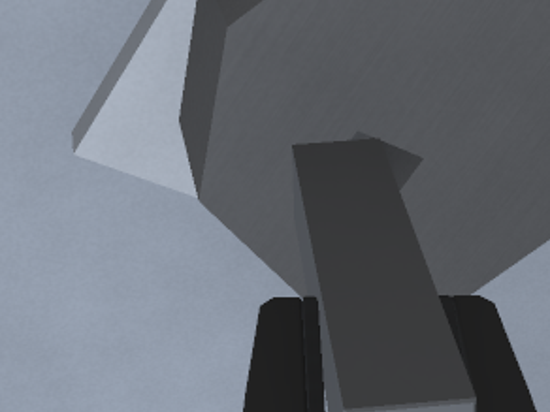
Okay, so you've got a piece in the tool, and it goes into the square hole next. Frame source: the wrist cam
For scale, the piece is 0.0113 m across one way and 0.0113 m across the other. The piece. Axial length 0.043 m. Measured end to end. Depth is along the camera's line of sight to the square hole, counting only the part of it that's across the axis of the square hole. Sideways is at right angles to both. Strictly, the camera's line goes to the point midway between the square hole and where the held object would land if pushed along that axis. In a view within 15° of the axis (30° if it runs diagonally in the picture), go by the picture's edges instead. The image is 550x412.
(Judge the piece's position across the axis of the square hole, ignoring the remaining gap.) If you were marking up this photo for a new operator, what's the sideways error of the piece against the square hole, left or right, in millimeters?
Left, 3.9 mm
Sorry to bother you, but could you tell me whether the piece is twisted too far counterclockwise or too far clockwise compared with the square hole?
Counterclockwise
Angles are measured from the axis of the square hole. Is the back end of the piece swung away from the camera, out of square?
No
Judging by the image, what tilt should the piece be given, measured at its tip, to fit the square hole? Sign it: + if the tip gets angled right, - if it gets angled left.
-5.6°
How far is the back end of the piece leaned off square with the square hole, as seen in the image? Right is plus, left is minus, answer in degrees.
-5.6°
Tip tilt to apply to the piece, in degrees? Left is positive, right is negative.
+5.6°
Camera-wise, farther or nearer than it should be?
Nearer
